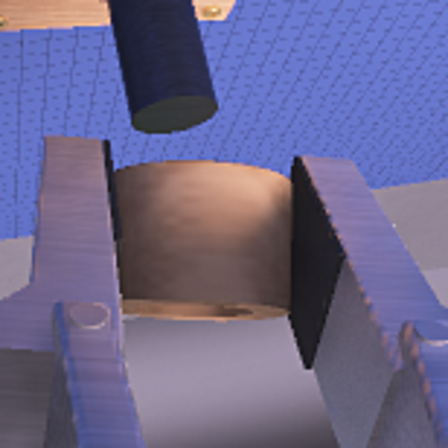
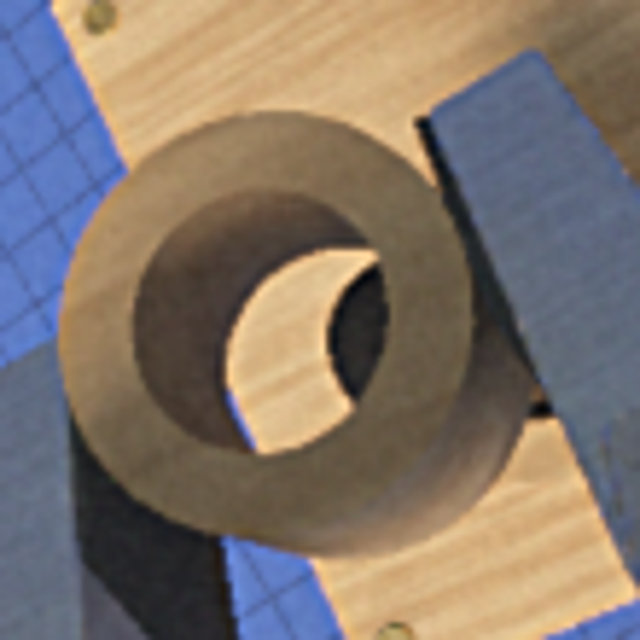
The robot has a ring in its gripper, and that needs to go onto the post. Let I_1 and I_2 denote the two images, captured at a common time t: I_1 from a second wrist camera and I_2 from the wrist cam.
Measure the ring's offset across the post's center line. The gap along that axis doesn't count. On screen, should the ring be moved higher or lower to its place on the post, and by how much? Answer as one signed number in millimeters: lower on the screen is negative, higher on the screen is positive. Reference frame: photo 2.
+1 mm
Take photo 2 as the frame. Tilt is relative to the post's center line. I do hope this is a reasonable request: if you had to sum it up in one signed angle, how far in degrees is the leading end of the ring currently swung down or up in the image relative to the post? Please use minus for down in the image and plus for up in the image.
-12°
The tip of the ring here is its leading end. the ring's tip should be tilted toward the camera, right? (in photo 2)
yes
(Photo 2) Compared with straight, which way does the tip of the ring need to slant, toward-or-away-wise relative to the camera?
Toward the camera
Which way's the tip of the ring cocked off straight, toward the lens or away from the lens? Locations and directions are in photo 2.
Away
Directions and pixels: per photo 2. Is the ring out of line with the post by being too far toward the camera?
No
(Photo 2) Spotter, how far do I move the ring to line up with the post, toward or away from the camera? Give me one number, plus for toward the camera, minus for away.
+1 mm
